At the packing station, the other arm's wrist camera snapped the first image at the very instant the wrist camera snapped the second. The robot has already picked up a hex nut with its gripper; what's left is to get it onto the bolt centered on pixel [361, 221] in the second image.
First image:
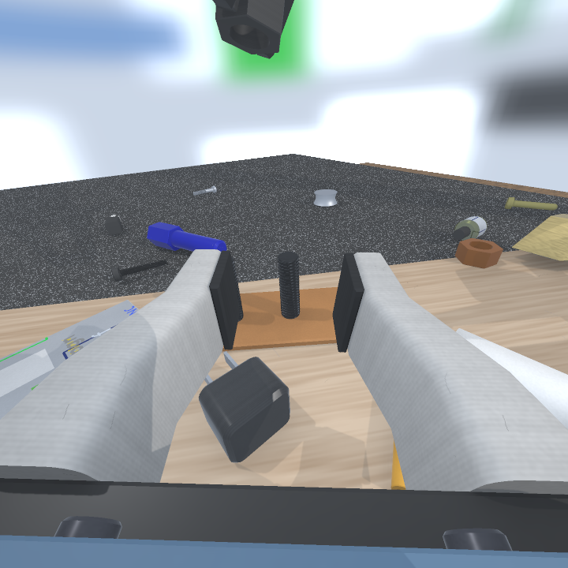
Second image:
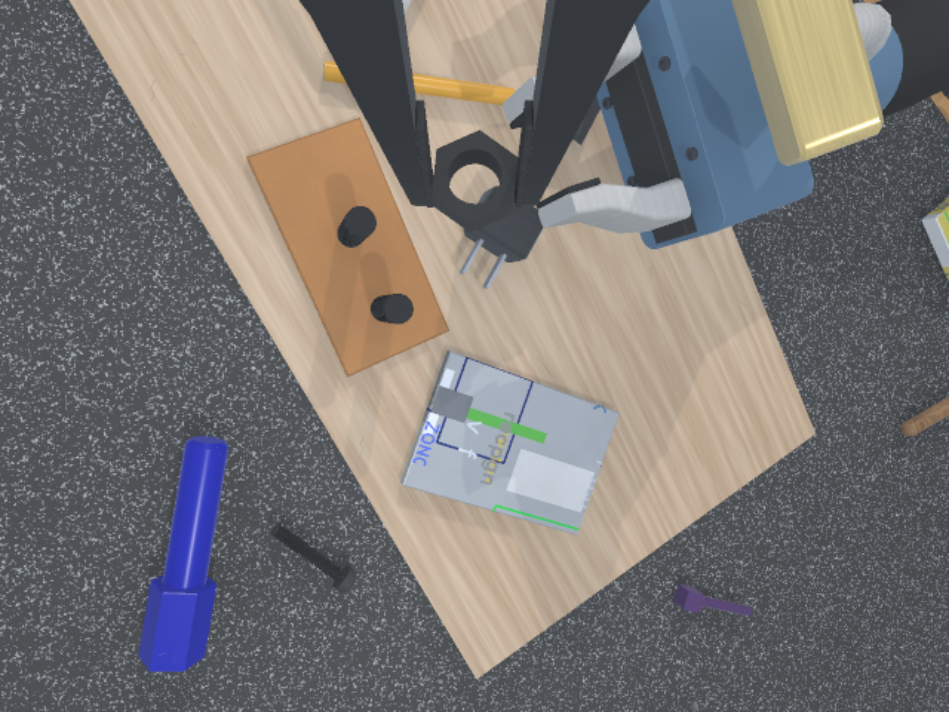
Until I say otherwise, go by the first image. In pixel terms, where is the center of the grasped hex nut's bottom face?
[249, 37]
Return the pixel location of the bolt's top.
[288, 255]
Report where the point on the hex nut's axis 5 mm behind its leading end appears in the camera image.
[251, 17]
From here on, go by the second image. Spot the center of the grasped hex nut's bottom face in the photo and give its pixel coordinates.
[474, 189]
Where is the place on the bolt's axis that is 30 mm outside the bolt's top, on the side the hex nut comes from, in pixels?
[371, 209]
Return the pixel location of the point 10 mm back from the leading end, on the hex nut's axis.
[474, 176]
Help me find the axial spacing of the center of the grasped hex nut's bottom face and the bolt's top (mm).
85.4
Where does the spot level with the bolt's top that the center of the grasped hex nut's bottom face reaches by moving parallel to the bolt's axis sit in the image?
[409, 230]
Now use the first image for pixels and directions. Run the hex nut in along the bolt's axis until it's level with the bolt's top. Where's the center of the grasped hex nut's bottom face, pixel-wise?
[270, 271]
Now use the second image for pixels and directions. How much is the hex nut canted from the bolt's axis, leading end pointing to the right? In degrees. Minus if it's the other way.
17
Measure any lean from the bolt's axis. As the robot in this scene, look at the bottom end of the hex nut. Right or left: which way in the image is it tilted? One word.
right
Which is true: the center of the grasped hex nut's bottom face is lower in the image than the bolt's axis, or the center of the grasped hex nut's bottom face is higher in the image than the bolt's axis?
Lower
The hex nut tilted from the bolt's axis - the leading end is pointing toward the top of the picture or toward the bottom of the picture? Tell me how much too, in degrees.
6 degrees down
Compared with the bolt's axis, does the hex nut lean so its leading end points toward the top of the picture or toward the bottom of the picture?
Down
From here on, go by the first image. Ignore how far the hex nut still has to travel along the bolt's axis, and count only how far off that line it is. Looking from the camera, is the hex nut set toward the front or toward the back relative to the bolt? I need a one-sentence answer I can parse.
It is set toward the front.
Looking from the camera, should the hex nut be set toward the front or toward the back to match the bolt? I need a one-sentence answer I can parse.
It should be set toward the back.
